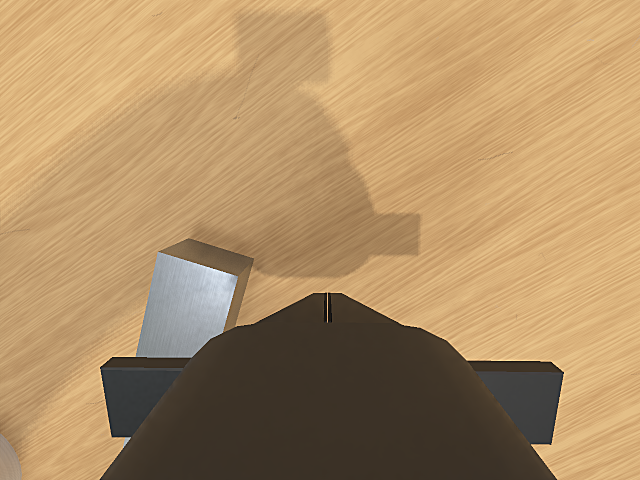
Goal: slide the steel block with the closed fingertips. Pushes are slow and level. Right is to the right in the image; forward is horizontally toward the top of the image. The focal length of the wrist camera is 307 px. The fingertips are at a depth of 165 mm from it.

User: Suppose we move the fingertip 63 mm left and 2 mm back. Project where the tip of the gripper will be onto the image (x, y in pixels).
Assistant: (210, 299)

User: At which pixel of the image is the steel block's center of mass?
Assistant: (197, 309)

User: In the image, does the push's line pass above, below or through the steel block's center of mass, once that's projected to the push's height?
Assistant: Above it

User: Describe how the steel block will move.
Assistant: It slides, and turns counterclockwise by about 25° (seen from above).
